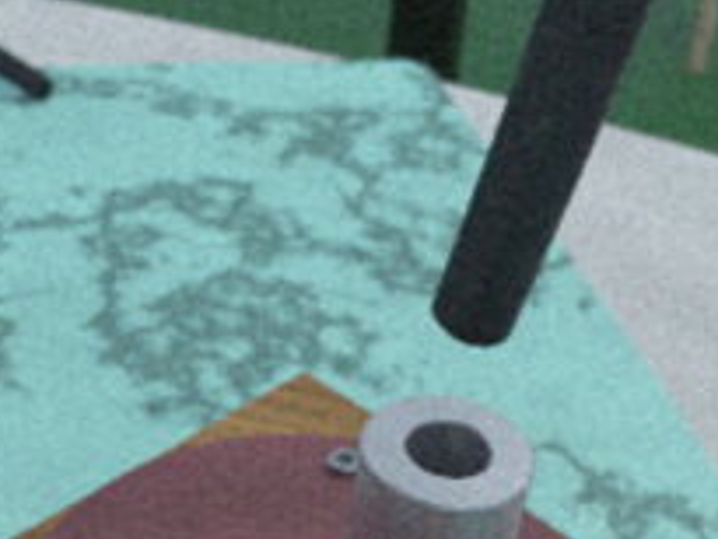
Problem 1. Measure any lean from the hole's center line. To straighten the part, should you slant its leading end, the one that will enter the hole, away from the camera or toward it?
toward

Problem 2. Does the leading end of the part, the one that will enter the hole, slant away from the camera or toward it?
away

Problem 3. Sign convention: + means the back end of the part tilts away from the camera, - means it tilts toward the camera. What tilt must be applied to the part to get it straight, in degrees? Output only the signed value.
+8

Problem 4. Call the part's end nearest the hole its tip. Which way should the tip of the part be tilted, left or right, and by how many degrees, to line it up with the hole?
Right, 9 degrees

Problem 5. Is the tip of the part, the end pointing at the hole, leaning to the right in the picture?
No

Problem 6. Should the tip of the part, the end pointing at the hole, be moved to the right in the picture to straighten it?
Yes
